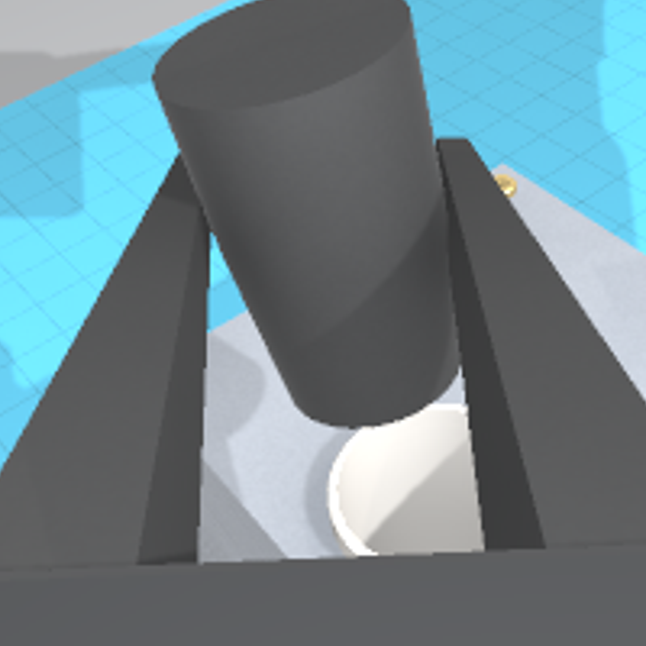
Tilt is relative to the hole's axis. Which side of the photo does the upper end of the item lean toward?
The left.
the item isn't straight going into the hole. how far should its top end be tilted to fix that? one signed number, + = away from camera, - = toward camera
-8°
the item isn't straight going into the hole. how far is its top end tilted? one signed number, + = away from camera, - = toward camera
+8°
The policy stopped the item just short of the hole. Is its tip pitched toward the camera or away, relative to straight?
Its tip is pitched toward the camera.
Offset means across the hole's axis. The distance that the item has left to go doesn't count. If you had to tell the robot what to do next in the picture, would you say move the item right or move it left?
I'd say move it right.
